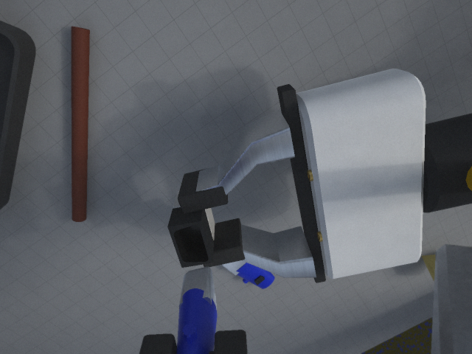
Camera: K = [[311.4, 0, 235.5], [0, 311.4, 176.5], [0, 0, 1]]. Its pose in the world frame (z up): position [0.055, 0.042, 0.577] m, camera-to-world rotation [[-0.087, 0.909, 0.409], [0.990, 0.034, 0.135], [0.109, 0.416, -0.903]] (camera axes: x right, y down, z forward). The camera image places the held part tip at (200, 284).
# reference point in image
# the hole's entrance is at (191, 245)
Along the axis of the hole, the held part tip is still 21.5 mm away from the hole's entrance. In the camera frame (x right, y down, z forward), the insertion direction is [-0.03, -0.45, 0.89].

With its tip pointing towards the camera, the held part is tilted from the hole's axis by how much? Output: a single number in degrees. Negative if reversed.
-2
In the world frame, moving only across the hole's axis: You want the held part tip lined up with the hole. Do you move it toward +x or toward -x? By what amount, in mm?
1 mm -x
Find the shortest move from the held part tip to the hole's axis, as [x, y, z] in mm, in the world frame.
[-1.4, -5.9, -0.4]
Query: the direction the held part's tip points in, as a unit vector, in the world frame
[0.00, 0.07, -1.00]
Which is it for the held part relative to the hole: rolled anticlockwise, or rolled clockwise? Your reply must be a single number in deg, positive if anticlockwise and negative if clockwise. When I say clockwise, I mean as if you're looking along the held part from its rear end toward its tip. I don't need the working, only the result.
-6
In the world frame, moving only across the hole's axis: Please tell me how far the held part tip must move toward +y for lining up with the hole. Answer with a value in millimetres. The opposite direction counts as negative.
-6
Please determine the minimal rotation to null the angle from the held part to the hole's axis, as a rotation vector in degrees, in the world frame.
[0, 2, 0]
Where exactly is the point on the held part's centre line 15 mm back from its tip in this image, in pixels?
(198, 315)
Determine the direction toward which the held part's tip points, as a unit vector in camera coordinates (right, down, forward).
[-0.04, -0.41, 0.91]
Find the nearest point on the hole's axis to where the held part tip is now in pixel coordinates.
(185, 281)
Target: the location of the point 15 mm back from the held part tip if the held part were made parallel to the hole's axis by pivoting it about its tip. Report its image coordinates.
(197, 316)
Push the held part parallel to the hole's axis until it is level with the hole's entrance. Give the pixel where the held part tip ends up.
(204, 248)
